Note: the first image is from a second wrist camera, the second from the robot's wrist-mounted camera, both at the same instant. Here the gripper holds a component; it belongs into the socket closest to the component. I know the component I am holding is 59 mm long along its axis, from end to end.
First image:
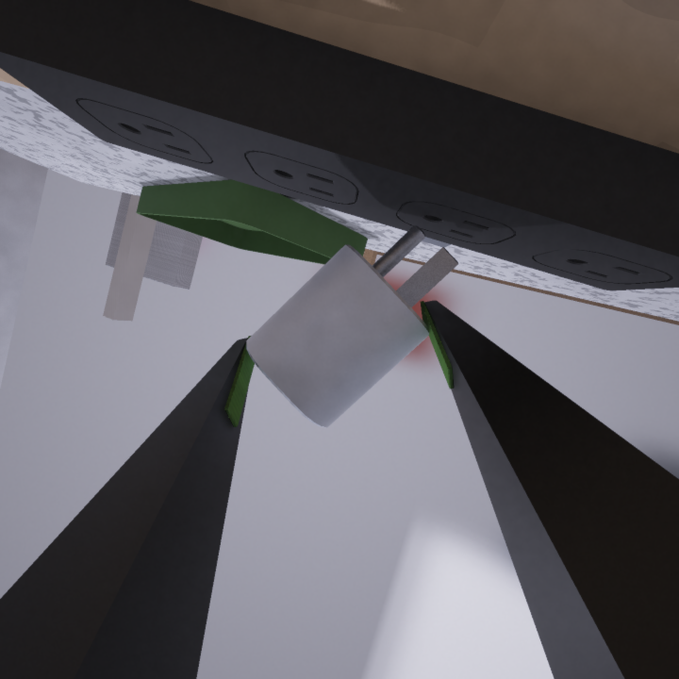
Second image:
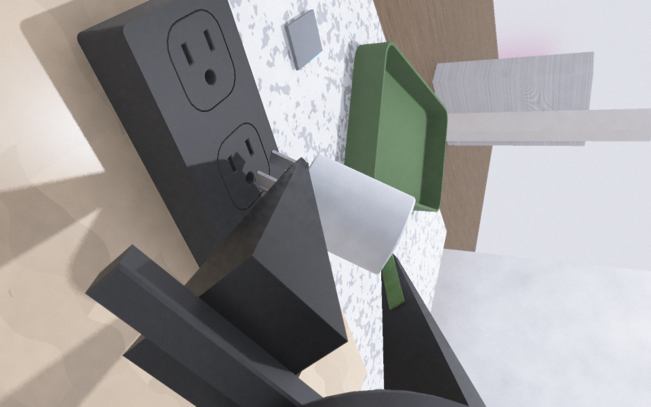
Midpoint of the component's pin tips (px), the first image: (434, 245)
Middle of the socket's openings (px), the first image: (452, 224)
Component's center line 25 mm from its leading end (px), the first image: (370, 305)
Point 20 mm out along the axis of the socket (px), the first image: (431, 292)
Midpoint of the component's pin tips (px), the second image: (262, 174)
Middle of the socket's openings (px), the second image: (245, 166)
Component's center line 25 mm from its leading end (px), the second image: (318, 200)
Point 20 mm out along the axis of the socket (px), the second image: (287, 167)
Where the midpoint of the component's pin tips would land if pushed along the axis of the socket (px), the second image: (247, 173)
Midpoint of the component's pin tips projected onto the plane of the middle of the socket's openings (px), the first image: (441, 221)
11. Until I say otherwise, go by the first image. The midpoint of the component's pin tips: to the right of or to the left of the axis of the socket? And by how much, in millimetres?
3.1 mm left
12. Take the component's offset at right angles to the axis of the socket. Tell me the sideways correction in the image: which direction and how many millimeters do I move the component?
Right, 3.1 mm
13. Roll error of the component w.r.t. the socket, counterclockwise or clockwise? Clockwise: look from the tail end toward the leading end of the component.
Counterclockwise
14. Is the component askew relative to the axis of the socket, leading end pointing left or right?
Right
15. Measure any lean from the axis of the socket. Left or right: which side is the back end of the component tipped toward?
Left
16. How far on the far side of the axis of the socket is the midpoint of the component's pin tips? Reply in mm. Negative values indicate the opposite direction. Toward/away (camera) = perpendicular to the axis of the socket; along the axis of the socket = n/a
-1.0
